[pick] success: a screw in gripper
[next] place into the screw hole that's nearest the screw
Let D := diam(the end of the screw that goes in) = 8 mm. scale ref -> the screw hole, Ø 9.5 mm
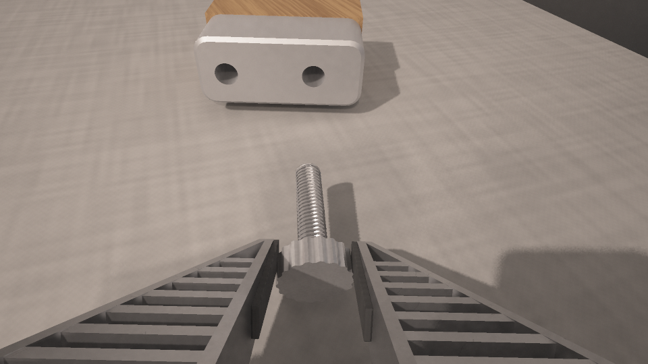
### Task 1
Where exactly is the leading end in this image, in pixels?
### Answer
(307, 171)
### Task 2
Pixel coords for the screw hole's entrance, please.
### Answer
(313, 76)
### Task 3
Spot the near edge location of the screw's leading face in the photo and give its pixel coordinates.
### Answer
(308, 162)
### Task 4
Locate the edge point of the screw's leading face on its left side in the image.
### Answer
(295, 171)
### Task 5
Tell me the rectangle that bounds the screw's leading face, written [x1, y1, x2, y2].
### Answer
[295, 162, 320, 180]
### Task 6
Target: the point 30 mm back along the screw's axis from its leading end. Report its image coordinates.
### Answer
(313, 252)
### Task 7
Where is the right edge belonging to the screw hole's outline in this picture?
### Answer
(324, 77)
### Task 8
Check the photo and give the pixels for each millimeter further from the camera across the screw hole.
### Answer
2.2
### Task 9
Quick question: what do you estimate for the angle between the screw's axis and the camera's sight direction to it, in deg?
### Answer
44°
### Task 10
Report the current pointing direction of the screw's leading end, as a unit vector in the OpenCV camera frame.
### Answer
[-0.08, -0.70, 0.71]
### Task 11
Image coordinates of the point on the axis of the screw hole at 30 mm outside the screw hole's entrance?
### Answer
(310, 116)
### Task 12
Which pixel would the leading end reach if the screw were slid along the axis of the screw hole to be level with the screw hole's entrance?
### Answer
(313, 86)
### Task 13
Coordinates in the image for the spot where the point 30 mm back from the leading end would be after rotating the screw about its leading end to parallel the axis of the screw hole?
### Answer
(303, 247)
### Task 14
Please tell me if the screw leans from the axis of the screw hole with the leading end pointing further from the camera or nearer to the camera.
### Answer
nearer
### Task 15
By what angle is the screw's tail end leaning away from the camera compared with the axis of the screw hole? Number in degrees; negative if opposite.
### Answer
3
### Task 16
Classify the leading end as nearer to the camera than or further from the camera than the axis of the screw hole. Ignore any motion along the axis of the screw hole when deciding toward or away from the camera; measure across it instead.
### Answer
further
